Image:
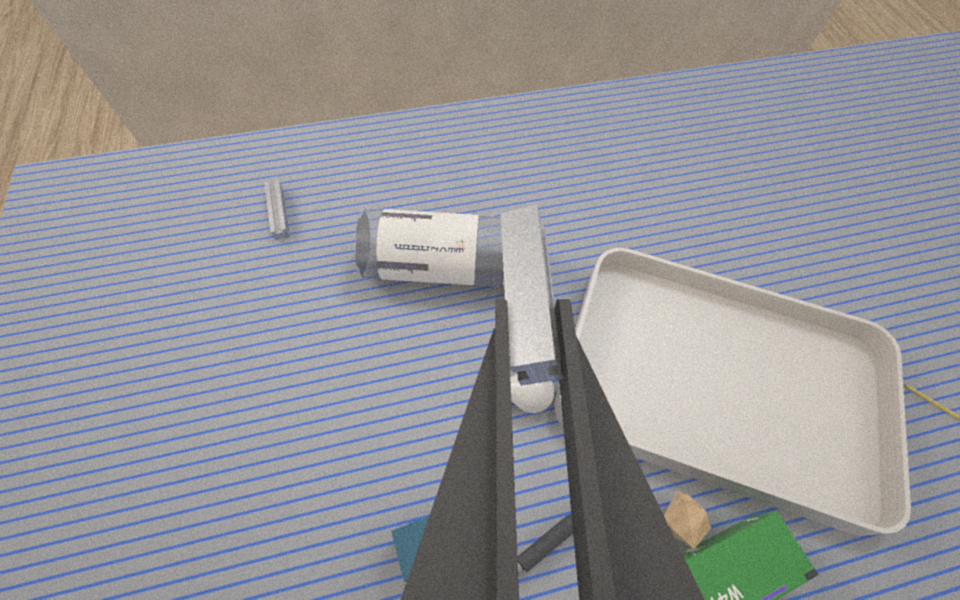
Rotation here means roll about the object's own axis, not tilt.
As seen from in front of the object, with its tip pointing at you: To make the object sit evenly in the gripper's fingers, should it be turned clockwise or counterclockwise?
Counterclockwise
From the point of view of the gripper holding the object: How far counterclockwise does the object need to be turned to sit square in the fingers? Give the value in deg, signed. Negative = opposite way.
-19
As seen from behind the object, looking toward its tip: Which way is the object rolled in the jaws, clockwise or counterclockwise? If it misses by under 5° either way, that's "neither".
Counterclockwise
